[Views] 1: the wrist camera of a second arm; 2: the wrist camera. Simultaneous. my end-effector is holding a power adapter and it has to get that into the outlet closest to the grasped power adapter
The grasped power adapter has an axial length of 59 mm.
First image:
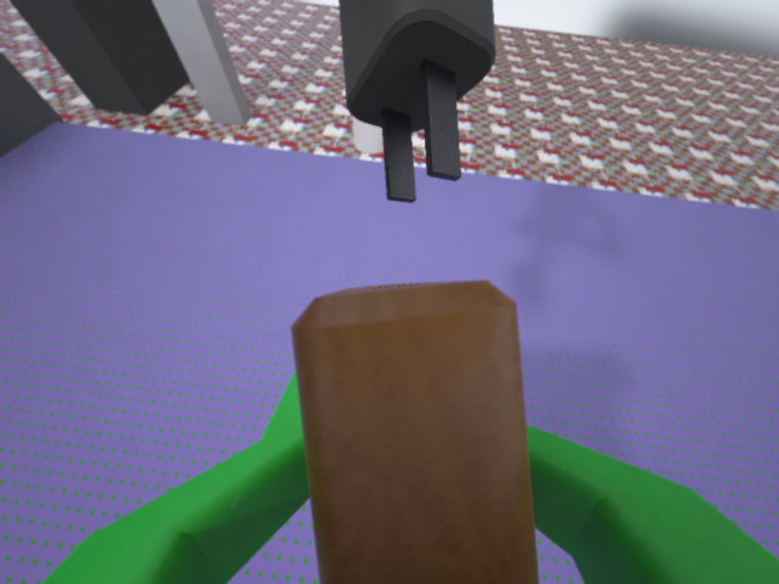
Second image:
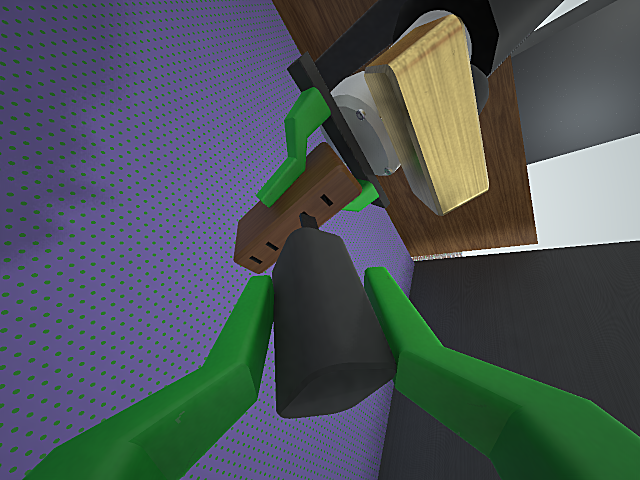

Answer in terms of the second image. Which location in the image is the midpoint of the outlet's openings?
(316, 208)

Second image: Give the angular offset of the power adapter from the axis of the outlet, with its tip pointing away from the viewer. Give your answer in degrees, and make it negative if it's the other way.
1.4

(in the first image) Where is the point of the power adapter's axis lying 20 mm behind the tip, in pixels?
(413, 81)

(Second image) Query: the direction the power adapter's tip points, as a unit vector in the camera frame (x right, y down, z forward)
[-0.19, -0.62, 0.76]

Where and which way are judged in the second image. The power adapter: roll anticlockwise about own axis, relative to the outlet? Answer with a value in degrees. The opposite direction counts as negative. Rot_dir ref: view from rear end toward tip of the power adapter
24.6

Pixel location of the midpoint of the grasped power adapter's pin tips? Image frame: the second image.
(300, 228)

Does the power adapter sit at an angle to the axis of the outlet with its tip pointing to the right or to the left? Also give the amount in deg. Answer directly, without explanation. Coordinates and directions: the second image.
0.6° right

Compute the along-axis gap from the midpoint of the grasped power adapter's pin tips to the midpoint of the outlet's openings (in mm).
17.0

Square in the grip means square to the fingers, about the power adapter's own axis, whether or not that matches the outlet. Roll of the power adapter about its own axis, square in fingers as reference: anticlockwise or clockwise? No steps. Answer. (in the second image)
clockwise

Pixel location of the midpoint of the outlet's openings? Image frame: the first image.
(390, 286)

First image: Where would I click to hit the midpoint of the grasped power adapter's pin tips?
(420, 191)

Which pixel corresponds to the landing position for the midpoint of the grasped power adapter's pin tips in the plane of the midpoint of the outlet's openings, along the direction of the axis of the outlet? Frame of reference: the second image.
(295, 207)

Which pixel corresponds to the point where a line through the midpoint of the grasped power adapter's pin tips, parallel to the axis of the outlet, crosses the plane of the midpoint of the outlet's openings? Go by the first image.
(429, 281)

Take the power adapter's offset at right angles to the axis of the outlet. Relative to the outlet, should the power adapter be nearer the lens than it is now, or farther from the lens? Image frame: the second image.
Farther

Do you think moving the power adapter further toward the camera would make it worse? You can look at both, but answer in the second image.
Yes

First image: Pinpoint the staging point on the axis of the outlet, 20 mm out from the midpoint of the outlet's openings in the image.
(378, 161)

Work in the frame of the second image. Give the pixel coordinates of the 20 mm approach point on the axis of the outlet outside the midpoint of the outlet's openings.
(326, 234)

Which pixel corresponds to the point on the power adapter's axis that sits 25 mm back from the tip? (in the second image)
(310, 273)
